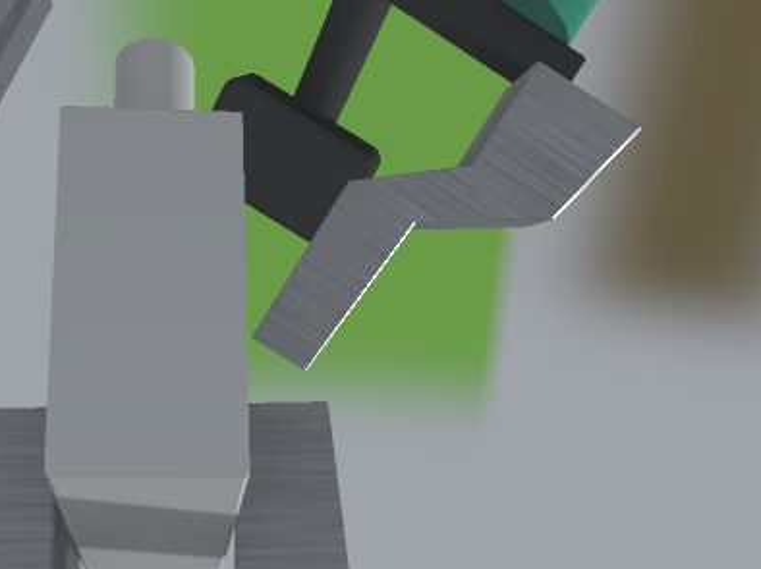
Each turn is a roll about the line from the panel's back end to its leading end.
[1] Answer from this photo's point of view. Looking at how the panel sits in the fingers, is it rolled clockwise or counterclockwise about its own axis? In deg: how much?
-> 5.0° clockwise

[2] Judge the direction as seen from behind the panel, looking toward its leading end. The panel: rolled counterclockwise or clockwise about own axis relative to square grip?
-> Clockwise

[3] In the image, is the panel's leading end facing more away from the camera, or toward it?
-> Away

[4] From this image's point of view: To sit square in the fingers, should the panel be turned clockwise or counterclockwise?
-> Counterclockwise
